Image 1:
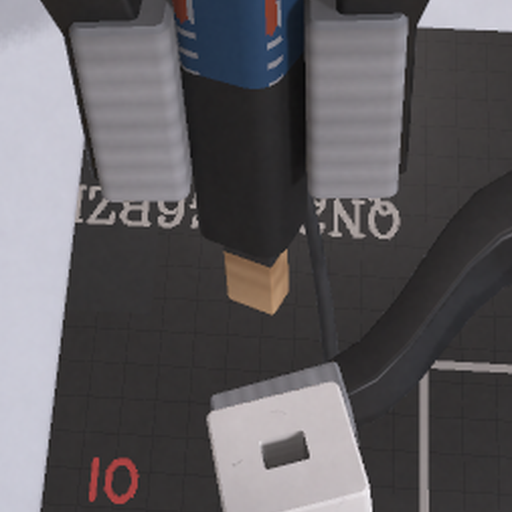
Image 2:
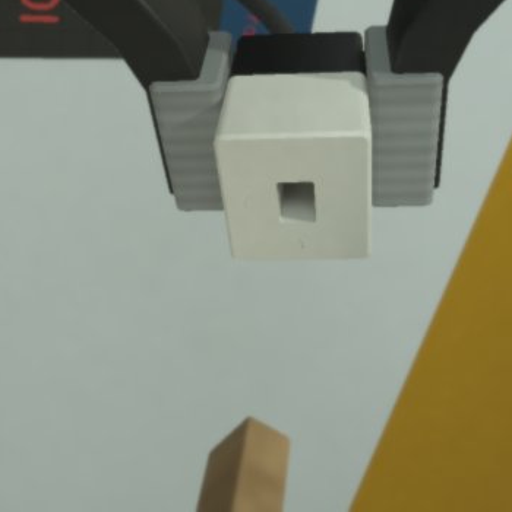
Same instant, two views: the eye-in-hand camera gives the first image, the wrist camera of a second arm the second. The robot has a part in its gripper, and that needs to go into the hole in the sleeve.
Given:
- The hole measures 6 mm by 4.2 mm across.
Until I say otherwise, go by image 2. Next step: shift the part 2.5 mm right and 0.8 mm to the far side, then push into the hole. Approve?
Not yet. Tilt the part's rear end 4 degrees right and 5 degrees to the far side, pivoting on its tip. Turn it 39 degrees counterclockwise, as seen from its rear end. Then make that move, and slide it straight in.
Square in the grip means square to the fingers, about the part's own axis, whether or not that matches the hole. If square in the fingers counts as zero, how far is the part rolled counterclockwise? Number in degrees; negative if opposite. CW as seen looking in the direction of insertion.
-26
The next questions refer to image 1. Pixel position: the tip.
(258, 295)
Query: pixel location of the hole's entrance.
(284, 449)
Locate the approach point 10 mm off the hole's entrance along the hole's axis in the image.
(274, 409)
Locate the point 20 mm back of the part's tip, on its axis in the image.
(249, 159)
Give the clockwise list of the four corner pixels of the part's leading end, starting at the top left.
(244, 274), (289, 291), (273, 316), (227, 298)
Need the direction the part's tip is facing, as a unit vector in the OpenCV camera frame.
[0.05, 0.78, 0.62]
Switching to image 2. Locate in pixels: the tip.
(249, 444)
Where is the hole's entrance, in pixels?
(296, 203)
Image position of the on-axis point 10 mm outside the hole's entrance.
(292, 267)
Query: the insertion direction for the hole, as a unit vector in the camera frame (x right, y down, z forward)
[0.03, -0.58, 0.82]
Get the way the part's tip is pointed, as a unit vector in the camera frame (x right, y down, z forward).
[0.09, -0.49, 0.87]
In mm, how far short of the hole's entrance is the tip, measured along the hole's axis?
29.6 mm
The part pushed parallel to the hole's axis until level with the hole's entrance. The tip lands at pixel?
(274, 195)
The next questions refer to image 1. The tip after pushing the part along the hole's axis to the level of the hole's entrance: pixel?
(288, 431)
